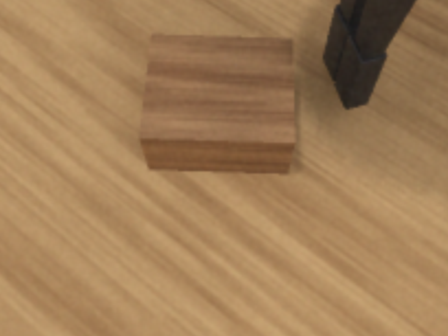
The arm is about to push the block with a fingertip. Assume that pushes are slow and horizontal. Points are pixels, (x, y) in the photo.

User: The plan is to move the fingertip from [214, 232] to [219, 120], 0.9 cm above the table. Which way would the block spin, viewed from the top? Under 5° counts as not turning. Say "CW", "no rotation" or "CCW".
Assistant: no rotation
